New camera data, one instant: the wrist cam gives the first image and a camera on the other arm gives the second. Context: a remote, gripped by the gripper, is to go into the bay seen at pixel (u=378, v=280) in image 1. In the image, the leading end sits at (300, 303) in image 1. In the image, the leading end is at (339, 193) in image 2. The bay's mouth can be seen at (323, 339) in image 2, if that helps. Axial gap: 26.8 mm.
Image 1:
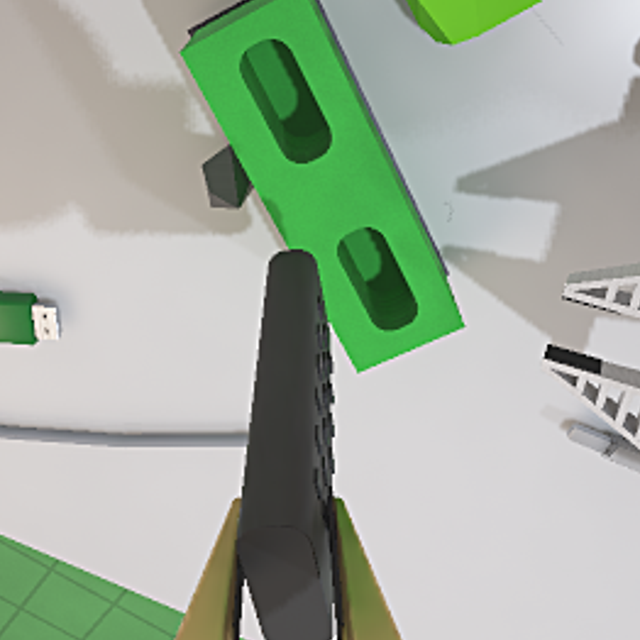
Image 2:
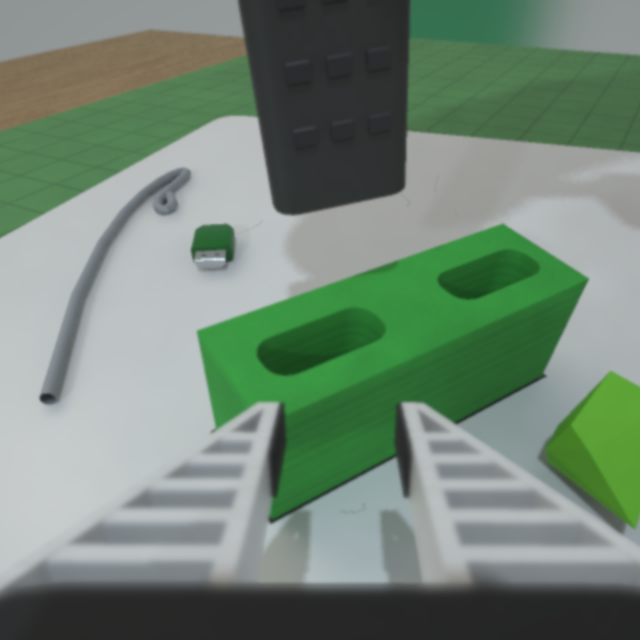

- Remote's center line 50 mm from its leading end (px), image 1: (294, 425)
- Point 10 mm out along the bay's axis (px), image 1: (380, 294)
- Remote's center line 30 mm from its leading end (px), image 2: (329, 51)
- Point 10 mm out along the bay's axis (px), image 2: (324, 307)
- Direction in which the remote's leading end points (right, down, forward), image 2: [0.07, 0.66, 0.75]
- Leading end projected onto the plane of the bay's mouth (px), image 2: (334, 284)
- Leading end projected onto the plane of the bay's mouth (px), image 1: (300, 264)

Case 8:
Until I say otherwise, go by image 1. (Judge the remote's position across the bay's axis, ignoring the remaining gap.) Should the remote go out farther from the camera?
Yes

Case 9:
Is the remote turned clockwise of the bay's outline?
Yes.

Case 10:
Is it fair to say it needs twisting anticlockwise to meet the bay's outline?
Yes

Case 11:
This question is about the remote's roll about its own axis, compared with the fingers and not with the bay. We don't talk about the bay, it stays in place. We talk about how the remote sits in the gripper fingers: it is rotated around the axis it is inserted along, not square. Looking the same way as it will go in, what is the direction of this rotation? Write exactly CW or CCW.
CCW

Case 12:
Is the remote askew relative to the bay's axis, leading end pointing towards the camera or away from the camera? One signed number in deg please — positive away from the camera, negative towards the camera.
-7

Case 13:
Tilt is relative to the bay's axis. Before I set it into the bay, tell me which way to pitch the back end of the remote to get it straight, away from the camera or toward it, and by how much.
Toward the camera by 7°

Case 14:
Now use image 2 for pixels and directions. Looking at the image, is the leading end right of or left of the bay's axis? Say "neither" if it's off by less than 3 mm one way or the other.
neither

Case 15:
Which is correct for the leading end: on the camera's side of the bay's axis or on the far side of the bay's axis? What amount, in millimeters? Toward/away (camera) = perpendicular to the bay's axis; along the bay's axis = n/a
Far side, 23.6 mm
